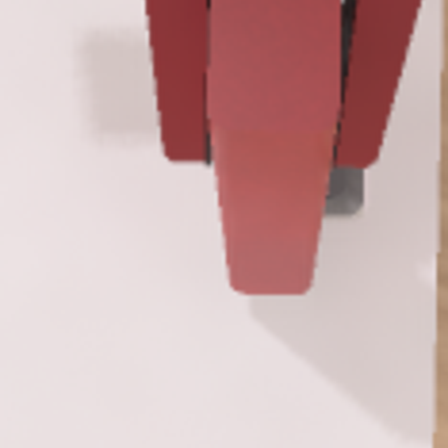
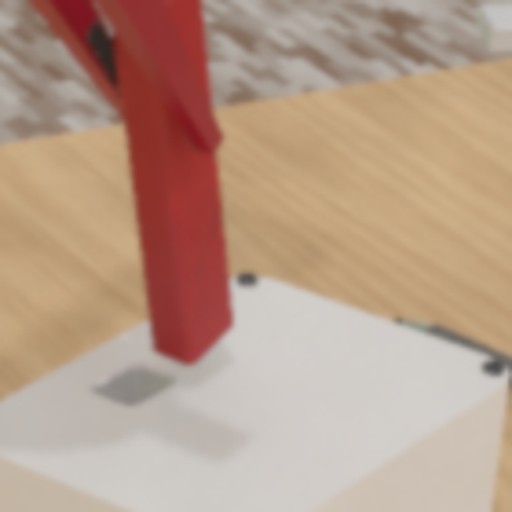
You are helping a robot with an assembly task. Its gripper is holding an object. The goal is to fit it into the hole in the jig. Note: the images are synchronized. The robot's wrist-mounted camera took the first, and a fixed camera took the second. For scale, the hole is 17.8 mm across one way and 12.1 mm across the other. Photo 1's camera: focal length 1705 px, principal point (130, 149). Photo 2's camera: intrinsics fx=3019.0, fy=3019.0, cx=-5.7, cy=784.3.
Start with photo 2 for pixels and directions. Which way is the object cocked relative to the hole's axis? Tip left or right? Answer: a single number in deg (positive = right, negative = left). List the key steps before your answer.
Tip at (193, 336)
50 mm back along its center line: (172, 153)
If it were straight, that would be at (208, 121)
The difference has a component of 33.3 px left
At about 4.78 px/mm, that's 33.3 / 4.78 = 7.0 mm
Its back end leans asin(7.0 / 50) = 8° that way, so its tip points right
=> 8
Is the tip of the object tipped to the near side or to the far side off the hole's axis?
far side
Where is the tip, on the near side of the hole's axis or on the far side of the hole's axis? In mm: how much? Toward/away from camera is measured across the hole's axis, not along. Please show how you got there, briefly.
Tip at (193, 336), hole at (134, 383)
Gap along the axis ≈ 10.2 mm
Pushed straight in, it lands at (190, 377)
Its miss has a component of 8.7 px to the far side
Scale that way ≈ 2.07 px/mm
Offset = 8.7 / 2.07 = 4.2 mm
=> far side, 4.2 mm
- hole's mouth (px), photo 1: (323, 155)
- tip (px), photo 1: (271, 233)
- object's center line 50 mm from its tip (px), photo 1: (272, 146)
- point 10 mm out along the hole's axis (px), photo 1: (327, 159)
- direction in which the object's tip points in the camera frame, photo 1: [0.08, 0.24, 0.97]
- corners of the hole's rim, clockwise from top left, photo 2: (88, 388), (137, 361), (180, 378), (131, 406)
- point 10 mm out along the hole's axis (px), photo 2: (136, 342)
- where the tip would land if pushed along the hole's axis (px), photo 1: (269, 226)
